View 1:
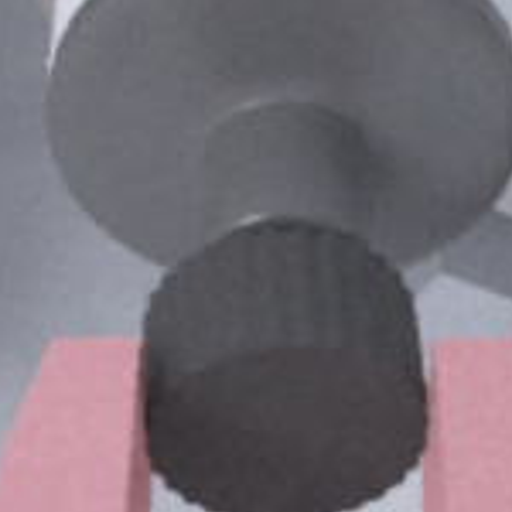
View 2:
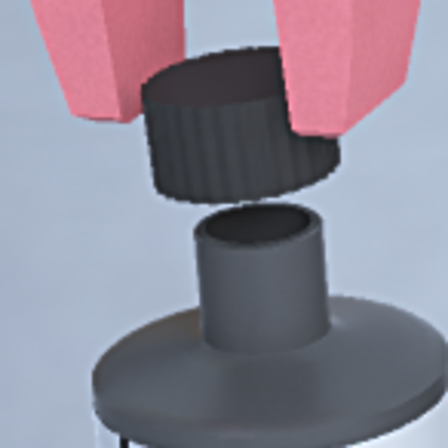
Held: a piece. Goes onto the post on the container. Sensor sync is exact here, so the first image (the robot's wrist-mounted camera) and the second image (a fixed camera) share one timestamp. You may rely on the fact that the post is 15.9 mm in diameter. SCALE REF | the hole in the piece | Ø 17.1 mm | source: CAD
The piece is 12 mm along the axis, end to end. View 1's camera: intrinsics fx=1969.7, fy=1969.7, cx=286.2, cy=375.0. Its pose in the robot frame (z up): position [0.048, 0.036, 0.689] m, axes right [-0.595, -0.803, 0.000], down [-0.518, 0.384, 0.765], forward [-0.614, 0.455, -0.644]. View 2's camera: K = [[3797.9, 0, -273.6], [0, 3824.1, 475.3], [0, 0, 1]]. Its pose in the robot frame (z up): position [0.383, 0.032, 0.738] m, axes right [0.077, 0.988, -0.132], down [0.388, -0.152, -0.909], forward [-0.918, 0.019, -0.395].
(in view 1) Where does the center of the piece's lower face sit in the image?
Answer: (279, 324)
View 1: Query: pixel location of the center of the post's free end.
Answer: (286, 278)
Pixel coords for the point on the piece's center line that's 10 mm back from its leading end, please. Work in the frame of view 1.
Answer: (286, 418)
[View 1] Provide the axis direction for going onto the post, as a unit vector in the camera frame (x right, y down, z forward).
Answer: [0.00, -0.76, 0.64]
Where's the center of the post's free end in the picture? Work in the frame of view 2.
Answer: (257, 224)
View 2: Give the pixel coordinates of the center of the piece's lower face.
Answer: (247, 172)
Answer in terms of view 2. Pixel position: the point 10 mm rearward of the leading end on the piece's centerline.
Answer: (236, 93)
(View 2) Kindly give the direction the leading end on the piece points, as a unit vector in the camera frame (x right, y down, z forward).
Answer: [0.18, 0.91, 0.37]
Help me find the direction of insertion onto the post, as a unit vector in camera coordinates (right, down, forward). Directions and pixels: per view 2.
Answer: [0.13, 0.91, 0.40]
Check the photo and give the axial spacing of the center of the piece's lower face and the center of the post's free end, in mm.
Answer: 7.8
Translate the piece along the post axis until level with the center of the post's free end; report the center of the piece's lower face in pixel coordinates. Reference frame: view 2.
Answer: (252, 232)
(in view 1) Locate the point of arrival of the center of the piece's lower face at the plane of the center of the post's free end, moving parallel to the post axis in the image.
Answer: (279, 255)
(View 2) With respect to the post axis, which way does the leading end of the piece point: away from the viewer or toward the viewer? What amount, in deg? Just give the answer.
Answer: 1.3 deg toward
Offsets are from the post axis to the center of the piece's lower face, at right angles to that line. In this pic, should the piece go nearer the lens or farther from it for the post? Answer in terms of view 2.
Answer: Farther
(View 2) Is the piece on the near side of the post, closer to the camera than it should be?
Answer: Yes
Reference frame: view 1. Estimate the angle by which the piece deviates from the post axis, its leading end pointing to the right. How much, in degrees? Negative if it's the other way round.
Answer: -3.2
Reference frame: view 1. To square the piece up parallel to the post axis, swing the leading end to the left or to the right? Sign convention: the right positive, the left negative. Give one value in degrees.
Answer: 3.2
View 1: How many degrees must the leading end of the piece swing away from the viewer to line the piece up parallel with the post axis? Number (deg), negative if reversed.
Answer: -0.2
